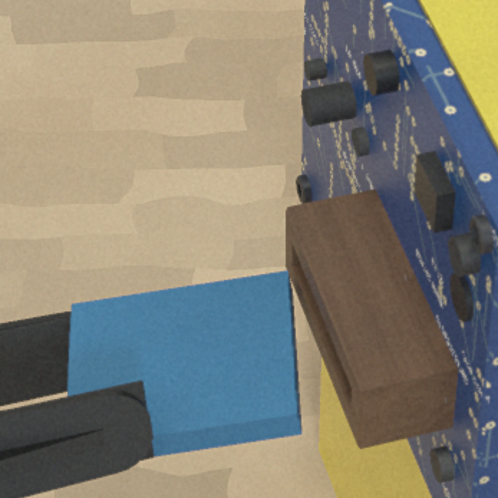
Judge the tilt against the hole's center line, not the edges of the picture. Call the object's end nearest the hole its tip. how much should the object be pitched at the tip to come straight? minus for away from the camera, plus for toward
-16°

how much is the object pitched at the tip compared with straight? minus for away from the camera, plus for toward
+16°

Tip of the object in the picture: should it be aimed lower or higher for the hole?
higher

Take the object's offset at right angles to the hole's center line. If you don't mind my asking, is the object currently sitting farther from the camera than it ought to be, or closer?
farther

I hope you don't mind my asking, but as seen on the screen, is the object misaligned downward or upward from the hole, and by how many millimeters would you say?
Downward, 3.1 mm

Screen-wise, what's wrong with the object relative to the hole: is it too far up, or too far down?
It's too far down on the screen.
